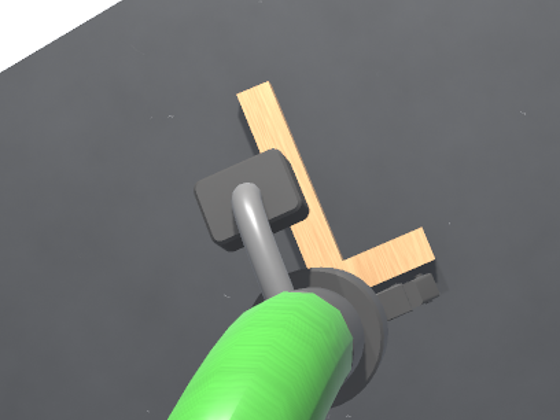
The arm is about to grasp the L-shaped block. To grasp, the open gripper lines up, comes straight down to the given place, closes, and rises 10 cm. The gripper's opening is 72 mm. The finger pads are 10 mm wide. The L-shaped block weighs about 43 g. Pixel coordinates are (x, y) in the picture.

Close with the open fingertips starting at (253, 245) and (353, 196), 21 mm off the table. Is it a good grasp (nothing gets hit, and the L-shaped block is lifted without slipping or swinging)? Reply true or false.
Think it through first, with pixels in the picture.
Way in: clear.
Between the pads: nothing. They close 6 mm short of it.
Answer: false
